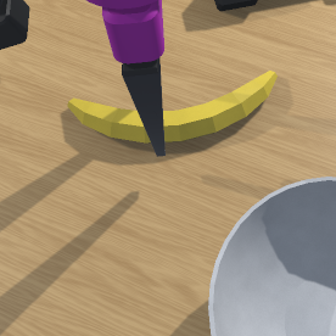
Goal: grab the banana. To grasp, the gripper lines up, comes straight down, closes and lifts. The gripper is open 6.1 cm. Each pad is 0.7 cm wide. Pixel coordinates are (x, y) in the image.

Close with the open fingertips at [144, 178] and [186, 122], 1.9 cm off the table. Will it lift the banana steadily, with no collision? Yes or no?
No
